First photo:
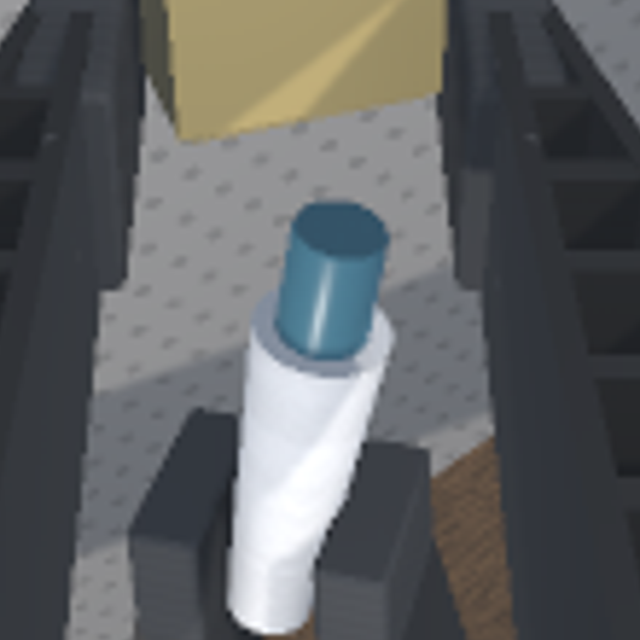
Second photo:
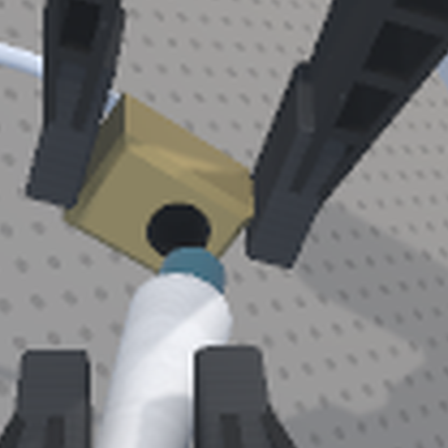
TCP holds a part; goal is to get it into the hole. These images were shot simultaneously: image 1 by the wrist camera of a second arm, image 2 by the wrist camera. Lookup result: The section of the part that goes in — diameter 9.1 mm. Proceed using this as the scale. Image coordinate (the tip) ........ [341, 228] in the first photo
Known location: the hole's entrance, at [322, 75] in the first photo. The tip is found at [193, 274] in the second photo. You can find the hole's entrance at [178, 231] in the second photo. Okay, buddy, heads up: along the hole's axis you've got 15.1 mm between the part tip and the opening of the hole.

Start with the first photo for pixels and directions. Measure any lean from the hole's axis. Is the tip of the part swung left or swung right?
It's swung right.
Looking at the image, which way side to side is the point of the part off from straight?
Right
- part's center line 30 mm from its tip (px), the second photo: [156, 397]
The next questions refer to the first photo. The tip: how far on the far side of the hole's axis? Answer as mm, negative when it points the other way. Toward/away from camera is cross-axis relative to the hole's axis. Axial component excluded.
-2
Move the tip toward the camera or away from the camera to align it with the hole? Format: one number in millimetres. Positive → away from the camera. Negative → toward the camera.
+2
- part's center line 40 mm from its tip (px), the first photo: [281, 537]
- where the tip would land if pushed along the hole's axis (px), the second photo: [188, 224]
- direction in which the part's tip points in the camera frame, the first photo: [0.14, -0.86, -0.50]
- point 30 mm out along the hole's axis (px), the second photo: [186, 340]
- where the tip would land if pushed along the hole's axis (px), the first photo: [335, 84]
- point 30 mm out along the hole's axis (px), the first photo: [334, 347]
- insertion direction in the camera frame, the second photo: [-0.02, -0.57, 0.82]
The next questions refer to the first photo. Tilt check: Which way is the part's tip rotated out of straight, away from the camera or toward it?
The tip is rotated 3° toward the camera.
